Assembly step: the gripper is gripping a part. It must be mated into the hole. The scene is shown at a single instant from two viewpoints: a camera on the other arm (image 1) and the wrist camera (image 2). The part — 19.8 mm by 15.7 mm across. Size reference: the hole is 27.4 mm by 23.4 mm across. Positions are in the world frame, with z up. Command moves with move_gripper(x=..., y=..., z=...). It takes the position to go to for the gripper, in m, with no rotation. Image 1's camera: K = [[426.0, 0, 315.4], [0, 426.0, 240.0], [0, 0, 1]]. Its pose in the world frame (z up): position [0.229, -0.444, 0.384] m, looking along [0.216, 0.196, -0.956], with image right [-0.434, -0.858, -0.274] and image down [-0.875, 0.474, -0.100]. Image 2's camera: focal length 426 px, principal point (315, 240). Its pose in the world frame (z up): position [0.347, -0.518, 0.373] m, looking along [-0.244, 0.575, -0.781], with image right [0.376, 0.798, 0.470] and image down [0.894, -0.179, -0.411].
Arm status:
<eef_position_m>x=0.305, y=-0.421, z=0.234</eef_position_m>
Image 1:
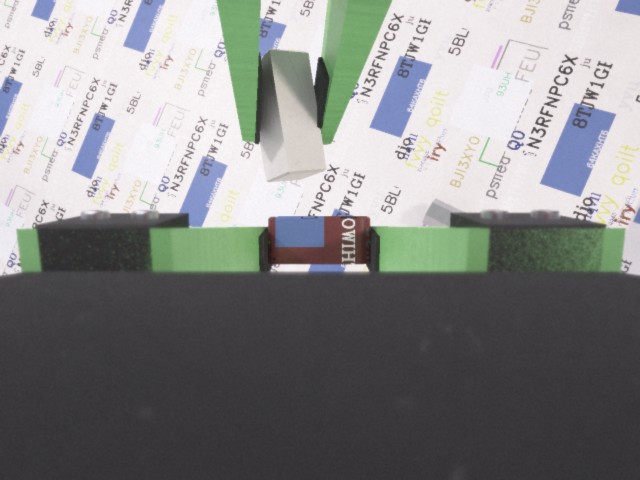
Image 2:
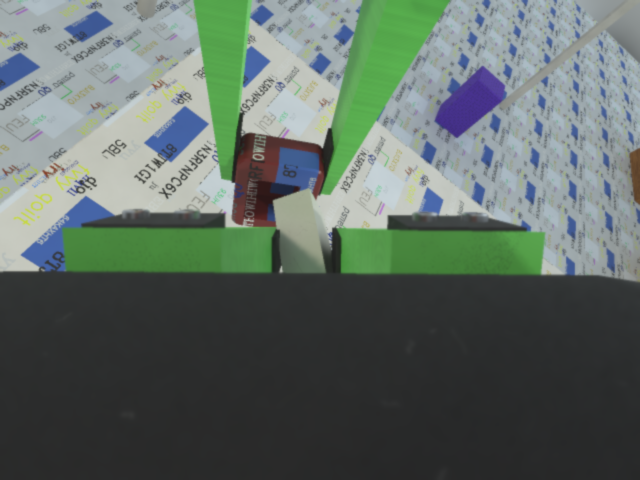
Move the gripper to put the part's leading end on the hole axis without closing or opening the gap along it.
move_gripper(x=0.305, y=-0.427, z=0.215)

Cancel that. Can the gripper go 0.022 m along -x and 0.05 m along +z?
move_gripper(x=0.283, y=-0.421, z=0.284)
